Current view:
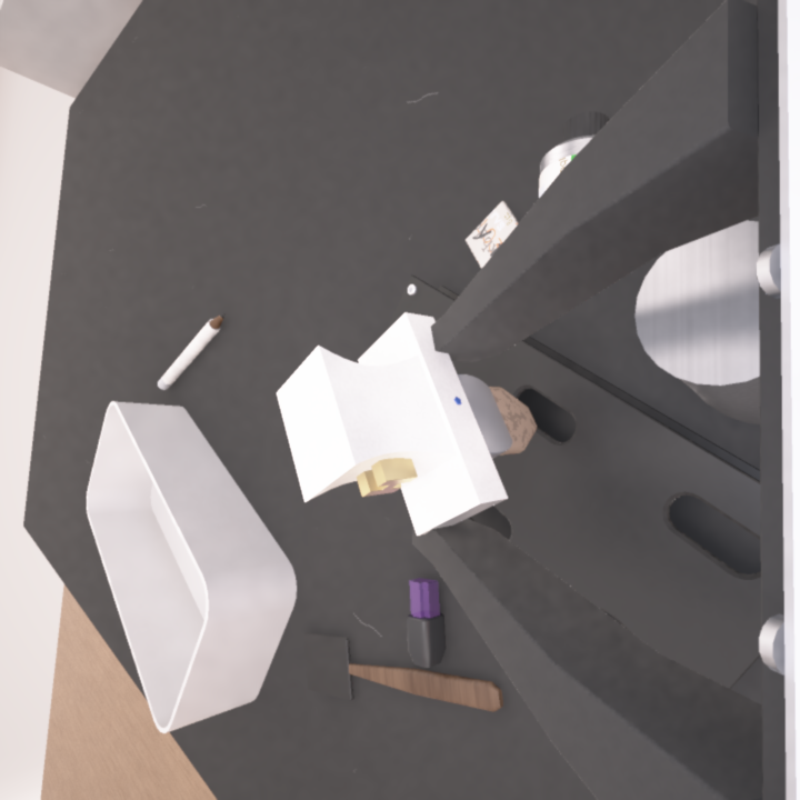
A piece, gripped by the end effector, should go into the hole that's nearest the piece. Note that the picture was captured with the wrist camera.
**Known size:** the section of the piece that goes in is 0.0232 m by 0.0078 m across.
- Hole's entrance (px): [542, 414]
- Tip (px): [528, 419]
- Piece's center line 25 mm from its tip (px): [482, 420]
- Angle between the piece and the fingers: 66°
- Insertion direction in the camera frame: [0.71, 0.08, 0.70]
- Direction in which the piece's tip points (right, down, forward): [0.75, 0.01, 0.67]
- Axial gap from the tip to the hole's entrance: 6.5 mm
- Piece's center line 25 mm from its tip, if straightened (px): [485, 414]
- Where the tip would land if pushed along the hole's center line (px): [538, 420]

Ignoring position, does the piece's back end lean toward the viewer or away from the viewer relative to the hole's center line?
Away

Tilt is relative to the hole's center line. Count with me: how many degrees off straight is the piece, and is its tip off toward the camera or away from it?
2 degrees, toward the camera.

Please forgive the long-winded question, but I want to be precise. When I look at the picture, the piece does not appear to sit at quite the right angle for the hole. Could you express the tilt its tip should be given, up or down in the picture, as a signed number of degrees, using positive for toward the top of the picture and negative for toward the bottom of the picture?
-4°

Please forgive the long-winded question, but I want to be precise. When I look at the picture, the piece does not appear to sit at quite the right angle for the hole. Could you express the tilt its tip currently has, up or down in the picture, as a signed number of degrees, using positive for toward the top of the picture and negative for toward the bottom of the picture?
+4°

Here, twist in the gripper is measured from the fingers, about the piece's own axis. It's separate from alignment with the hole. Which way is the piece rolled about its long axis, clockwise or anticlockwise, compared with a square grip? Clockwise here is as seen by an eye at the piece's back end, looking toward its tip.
Anticlockwise

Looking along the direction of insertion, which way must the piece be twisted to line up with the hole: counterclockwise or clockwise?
counterclockwise

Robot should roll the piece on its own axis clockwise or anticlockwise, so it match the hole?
anticlockwise

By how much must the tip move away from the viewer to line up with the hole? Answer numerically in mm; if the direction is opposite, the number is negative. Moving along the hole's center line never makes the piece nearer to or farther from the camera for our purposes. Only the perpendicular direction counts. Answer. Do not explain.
-1.1

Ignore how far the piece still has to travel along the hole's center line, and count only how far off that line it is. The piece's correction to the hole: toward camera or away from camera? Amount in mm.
Toward camera, 1.1 mm.

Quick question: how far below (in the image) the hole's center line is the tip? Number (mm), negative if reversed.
2.2

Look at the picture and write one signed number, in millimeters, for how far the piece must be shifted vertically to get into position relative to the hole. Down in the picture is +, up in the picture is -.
-2.2 mm
